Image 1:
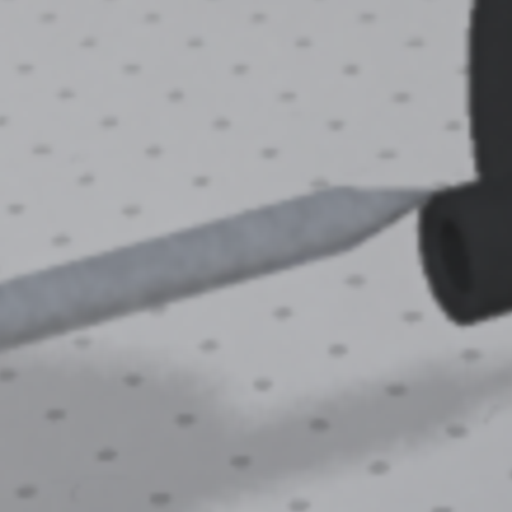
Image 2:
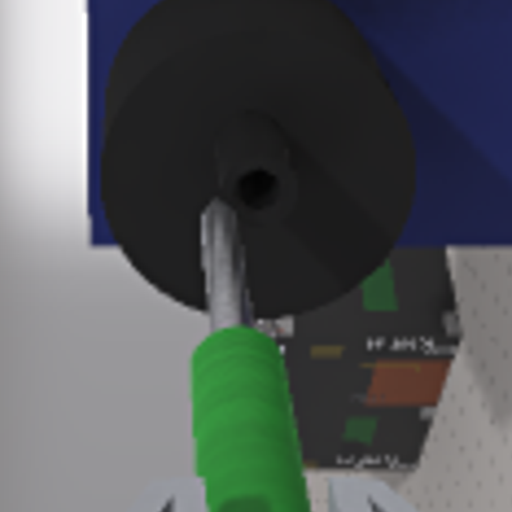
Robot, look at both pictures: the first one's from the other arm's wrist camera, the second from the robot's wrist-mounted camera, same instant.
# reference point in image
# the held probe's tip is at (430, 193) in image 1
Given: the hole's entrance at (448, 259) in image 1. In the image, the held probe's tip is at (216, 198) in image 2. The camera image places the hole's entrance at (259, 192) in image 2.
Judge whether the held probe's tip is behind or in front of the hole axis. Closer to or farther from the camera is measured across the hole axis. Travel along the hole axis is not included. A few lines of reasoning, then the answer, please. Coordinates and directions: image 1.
Image 1: leading end at (430, 193), hole at (448, 259)
Image 2: leading end at (216, 198), hole at (259, 192)
Let g be the gap along the axis, d the offset away from image 1's camera, and s the offset downward in image 1
s ≈ -4.2 mm
In image 1 it looks 0.0 mm out along the axis: 0.92 g + 0.4 d + 0.01 s = 0.0
In image 2 it looks -0.3 mm out along the axis: 0.43 g + 0.84 d - 0.33 s = -0.3
Solving: g = 1.2 mm, d = -2.6 mm
So: In front
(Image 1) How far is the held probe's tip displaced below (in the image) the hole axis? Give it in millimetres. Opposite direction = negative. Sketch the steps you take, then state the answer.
Leading end at (430, 193), hole at (448, 259)
Gap along the axis ≈ 1.1 mm
Pushed straight in, it lands at (447, 188)
Its miss has a component of 68.6 px toward the top of the picture
Scale that way ≈ 16.15 px/mm
Offset = 68.6 / 16.15 = 4.2 mm
So: -4.2
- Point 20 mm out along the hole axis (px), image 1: (153, 347)
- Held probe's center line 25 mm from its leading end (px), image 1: (52, 302)
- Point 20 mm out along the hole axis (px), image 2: (277, 278)
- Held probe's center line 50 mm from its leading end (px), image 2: (250, 481)
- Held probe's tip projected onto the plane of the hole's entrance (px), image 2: (215, 194)
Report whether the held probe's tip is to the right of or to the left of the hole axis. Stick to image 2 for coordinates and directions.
Left
